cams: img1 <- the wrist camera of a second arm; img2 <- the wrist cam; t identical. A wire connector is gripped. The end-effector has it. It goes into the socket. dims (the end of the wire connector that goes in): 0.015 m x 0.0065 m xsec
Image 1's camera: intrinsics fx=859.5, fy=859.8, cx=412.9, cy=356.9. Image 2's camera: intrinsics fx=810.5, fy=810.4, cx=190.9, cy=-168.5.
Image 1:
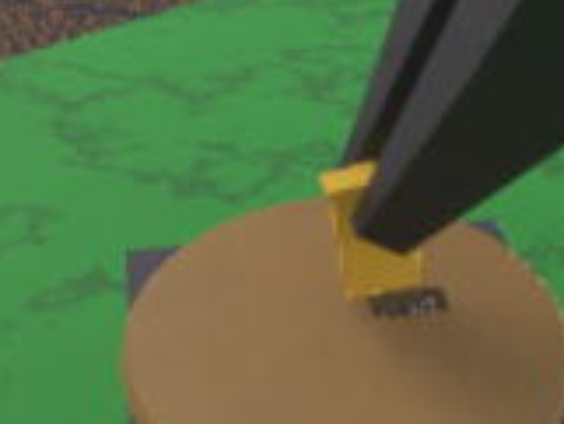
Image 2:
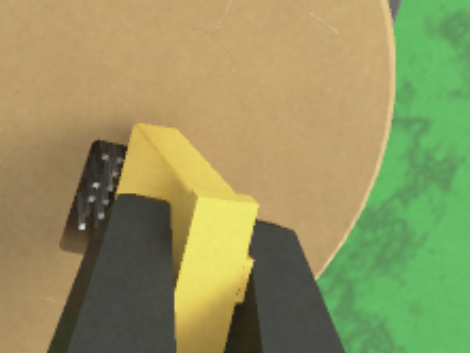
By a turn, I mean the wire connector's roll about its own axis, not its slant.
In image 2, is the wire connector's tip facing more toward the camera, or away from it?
Away
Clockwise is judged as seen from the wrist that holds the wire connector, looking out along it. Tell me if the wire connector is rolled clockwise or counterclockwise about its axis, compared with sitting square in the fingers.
Counterclockwise
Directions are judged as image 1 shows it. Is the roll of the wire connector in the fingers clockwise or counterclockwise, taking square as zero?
Counterclockwise
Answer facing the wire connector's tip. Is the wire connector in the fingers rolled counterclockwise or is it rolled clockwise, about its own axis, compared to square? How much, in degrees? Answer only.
Clockwise, 2°
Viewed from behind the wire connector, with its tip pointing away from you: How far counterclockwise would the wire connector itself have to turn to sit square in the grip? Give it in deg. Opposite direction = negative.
-2
